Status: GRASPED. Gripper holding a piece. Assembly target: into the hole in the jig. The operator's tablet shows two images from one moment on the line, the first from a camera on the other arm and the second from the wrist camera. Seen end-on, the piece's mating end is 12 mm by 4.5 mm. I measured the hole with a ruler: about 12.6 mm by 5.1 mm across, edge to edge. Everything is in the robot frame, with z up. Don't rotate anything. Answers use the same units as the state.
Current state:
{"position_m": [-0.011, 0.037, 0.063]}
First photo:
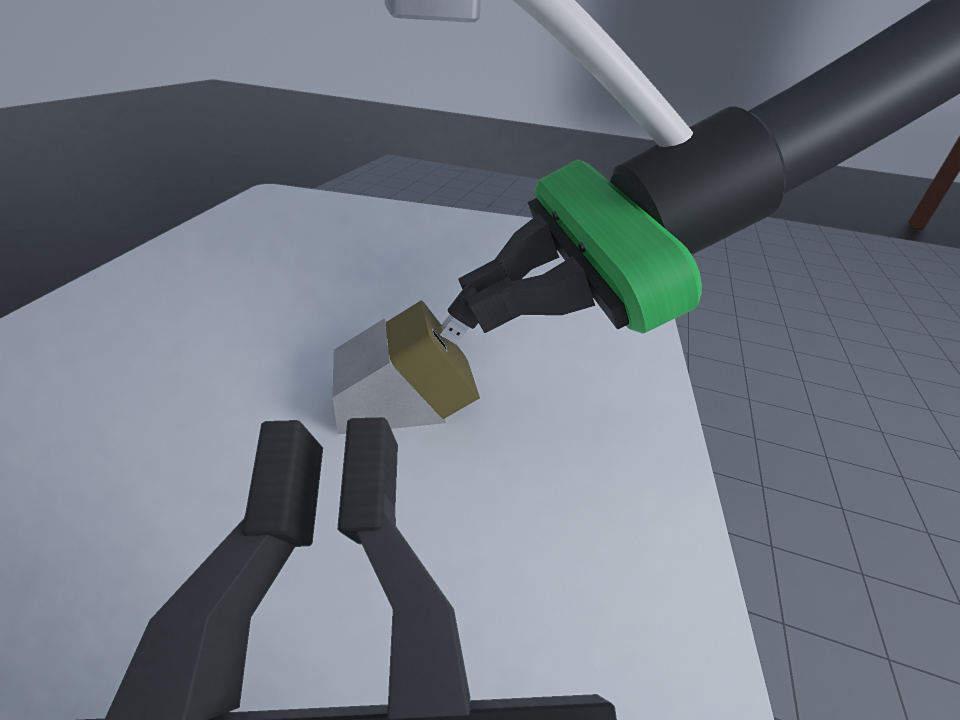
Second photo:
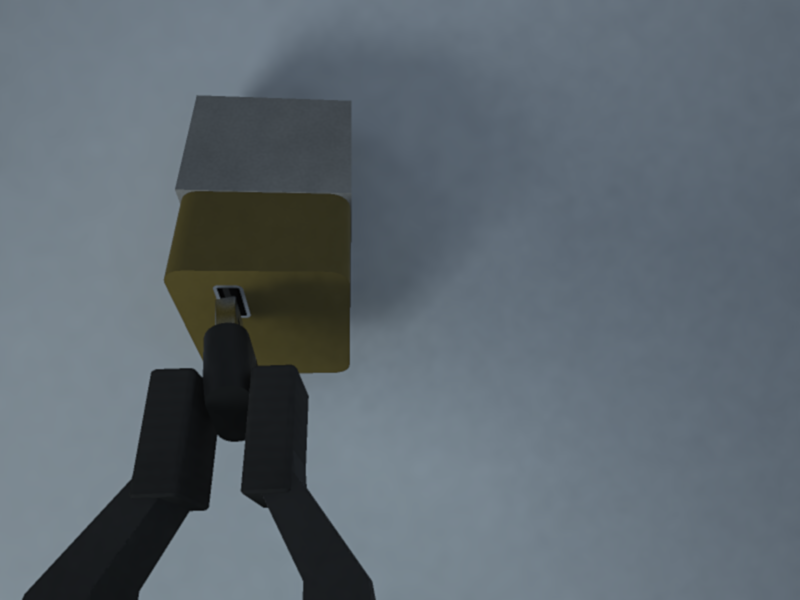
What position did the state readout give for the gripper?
[-0.011, 0.037, 0.063]
